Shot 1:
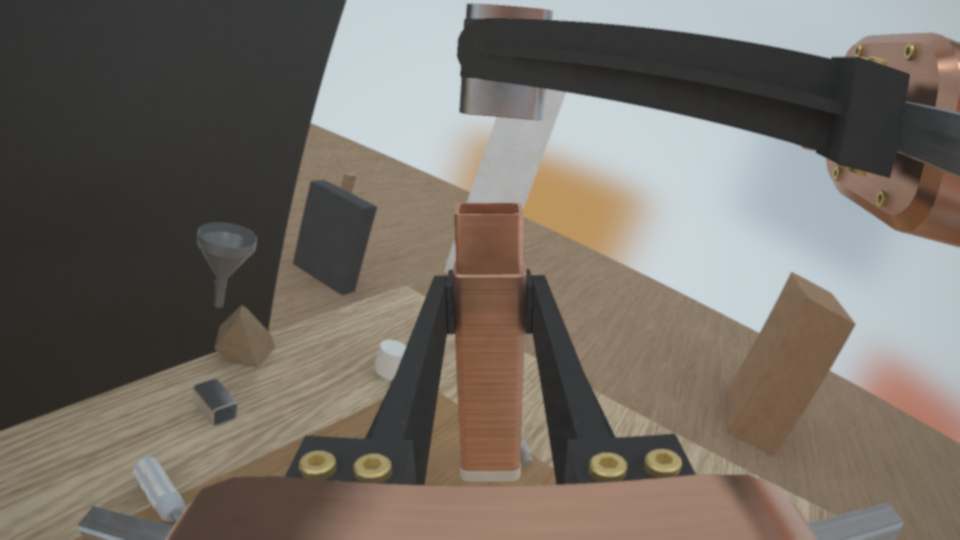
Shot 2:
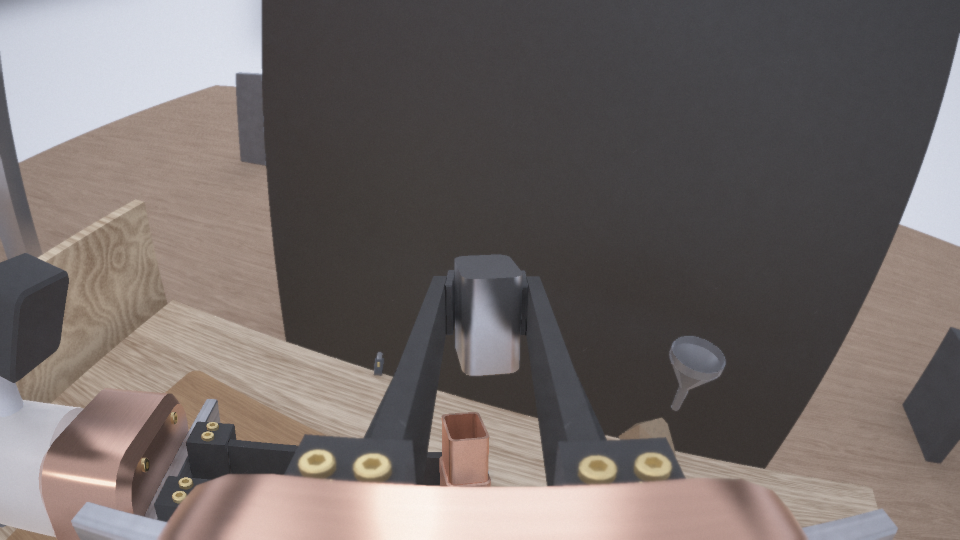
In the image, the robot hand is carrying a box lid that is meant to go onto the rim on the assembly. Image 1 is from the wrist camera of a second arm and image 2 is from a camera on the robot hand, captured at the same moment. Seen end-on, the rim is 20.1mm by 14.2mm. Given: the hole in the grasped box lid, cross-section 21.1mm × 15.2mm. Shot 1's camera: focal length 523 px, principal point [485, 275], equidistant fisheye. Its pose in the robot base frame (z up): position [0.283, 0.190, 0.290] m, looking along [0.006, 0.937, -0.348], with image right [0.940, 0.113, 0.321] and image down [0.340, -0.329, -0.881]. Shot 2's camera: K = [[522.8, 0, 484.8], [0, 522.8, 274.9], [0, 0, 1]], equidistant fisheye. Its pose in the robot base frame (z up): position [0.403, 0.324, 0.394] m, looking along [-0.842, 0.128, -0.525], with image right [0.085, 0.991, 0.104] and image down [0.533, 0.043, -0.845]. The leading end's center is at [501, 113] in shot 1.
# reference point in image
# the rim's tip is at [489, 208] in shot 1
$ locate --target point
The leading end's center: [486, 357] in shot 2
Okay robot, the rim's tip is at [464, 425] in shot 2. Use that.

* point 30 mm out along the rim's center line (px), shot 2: [465, 347]

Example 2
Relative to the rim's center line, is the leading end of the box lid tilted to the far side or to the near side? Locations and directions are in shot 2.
far side

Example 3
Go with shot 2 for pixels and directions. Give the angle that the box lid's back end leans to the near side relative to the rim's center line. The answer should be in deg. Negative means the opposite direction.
5

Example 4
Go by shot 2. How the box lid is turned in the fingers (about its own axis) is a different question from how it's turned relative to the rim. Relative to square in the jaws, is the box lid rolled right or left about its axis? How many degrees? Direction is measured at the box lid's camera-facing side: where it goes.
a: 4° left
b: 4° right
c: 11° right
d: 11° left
c
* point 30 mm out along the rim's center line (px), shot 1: [488, 107]
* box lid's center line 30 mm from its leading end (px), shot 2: [487, 271]
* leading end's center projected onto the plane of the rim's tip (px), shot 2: [484, 429]

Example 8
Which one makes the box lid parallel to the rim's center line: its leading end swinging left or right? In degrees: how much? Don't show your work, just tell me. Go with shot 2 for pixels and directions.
left, 1°

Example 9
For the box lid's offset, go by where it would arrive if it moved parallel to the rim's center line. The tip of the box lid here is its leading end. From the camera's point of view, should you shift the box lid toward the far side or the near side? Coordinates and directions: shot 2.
The far side
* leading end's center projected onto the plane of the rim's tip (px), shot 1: [501, 203]
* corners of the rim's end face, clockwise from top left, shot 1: [456, 202], [521, 202], [524, 214], [453, 215]
